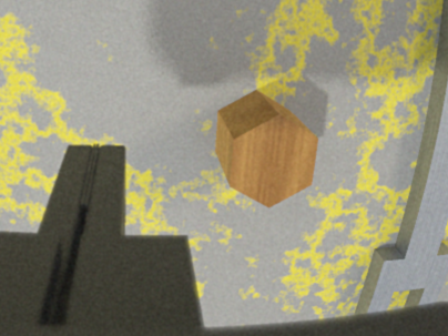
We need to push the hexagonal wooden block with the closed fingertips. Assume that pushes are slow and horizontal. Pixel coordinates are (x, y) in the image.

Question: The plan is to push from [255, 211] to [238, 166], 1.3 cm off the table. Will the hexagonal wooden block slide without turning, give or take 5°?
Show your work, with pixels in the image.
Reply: In the image, it goes mostly up.
The center of mass is at [262, 145]. Projected to the push's height, it's at [259, 141].
The push's line passes left of the center of mass.
Pushing up, left of the center of mass, turns it clockwise.
Answer: No.
